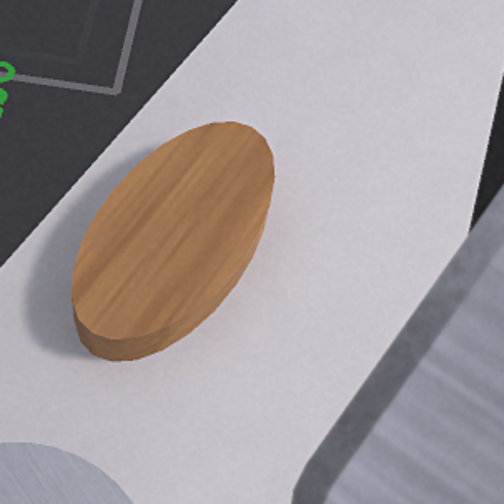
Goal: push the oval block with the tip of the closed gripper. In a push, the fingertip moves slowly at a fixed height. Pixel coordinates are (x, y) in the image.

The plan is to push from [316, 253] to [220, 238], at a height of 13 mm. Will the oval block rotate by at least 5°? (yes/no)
no
